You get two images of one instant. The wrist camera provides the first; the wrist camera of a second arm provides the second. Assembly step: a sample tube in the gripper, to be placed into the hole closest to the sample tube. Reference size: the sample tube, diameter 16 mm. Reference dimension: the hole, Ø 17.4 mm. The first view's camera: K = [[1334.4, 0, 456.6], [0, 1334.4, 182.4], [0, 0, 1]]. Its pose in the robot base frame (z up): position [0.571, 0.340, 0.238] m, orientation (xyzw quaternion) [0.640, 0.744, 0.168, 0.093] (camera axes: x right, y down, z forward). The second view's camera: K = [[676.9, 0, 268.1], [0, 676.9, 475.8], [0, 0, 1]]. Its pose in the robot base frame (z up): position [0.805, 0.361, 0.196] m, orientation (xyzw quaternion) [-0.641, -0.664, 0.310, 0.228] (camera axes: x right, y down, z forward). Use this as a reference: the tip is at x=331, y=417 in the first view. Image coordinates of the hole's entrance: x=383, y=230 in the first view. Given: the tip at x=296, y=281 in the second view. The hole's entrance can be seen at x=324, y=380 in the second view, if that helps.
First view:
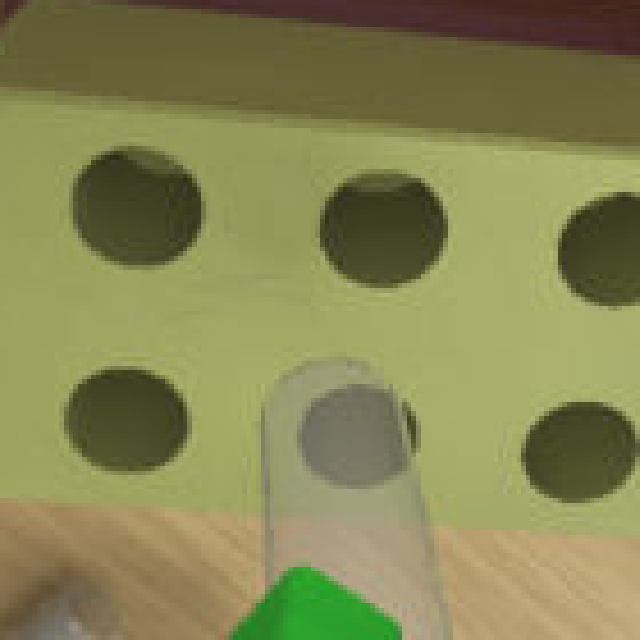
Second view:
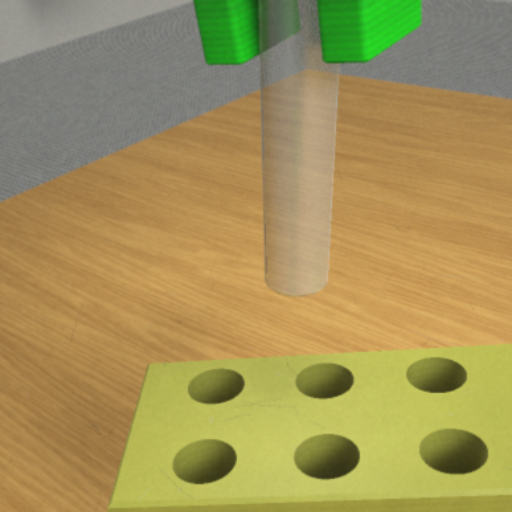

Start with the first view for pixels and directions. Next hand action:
Swing the sample tube's rear end 4° to the left, pivoting on its tip. Shift the sample tube 6.8 mm to the right and 6.3 mm nearer to the camera. Then guide it straight in.
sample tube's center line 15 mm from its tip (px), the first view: x=341, y=498
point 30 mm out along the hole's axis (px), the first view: x=390, y=336
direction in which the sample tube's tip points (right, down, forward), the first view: [-0.15, -0.39, 0.91]
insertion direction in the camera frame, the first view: [-0.08, -0.37, 0.93]
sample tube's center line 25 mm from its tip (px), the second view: x=297, y=182
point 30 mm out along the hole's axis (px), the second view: x=320, y=289
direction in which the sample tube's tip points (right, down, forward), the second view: [0.02, 0.70, 0.72]
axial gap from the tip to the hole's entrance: 36.7 mm
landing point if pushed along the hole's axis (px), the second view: x=304, y=396
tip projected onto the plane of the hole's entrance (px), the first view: x=334, y=274
